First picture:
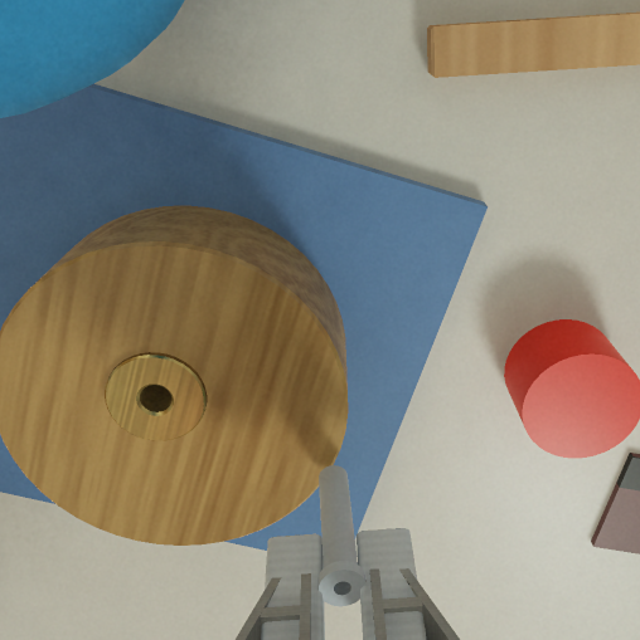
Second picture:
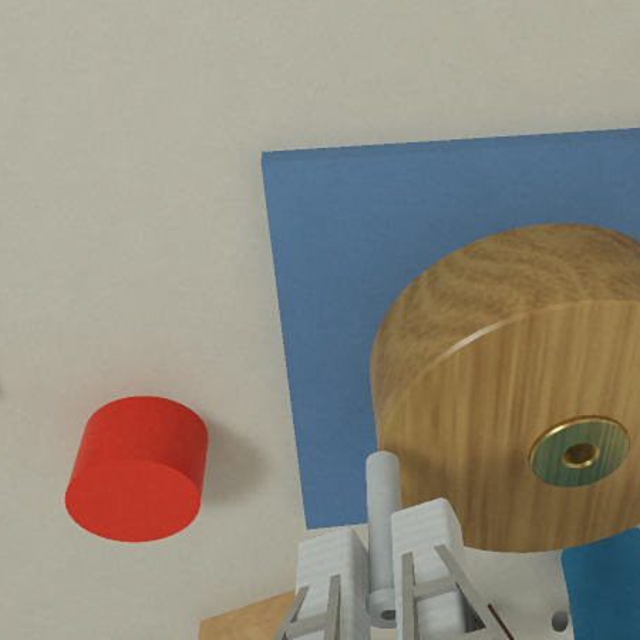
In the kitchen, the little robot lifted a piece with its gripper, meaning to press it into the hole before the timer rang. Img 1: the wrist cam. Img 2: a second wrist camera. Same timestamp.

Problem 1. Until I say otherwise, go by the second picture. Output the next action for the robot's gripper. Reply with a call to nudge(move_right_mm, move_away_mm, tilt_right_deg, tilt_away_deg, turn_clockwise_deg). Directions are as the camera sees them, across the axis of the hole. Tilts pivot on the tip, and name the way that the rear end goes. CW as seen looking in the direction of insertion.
nudge(38.2, 15.3, 3, 0, 0)
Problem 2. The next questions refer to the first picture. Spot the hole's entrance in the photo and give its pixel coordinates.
(155, 400)
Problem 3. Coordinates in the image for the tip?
(333, 477)
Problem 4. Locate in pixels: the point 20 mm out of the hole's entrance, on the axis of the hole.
(127, 462)
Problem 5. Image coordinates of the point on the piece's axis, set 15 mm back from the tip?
(337, 528)
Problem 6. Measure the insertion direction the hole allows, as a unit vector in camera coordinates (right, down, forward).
[-0.03, -0.35, 0.94]
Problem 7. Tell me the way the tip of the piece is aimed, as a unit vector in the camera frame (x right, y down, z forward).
[-0.08, -0.35, 0.93]
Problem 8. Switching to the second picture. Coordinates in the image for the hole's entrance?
(580, 455)
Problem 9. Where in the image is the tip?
(382, 461)
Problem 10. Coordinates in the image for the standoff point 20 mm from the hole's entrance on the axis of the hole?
(615, 546)
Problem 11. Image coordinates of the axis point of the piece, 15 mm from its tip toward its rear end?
(385, 533)
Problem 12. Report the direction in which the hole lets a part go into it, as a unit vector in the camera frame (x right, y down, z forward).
[-0.11, -0.53, 0.84]
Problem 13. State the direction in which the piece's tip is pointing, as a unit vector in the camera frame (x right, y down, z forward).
[-0.05, -0.55, 0.83]
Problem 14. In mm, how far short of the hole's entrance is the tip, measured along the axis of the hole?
2 mm
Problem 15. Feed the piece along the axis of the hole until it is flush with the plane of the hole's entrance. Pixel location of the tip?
(381, 452)
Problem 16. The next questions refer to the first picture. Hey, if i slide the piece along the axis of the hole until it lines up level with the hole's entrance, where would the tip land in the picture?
(333, 471)
